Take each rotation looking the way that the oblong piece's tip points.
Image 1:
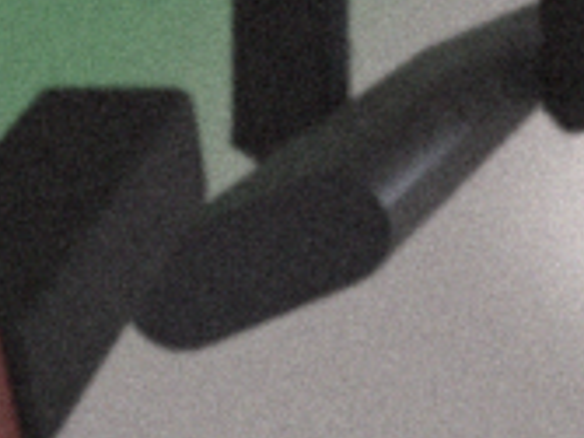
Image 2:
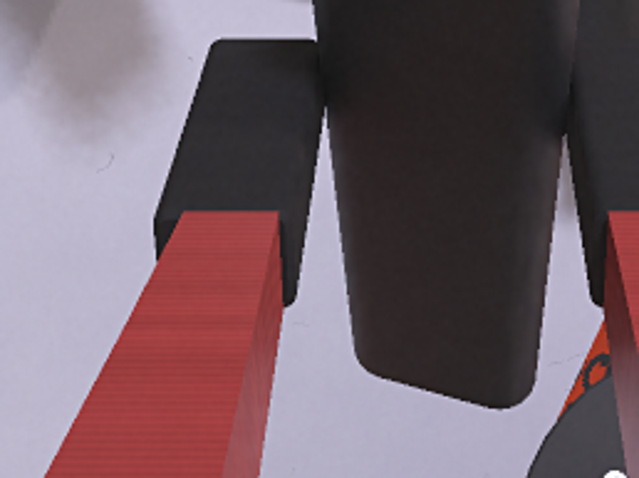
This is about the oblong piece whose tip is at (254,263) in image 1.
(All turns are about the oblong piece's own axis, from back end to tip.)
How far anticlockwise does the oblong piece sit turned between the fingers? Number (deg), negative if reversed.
-17
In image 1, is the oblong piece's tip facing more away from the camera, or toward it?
Toward
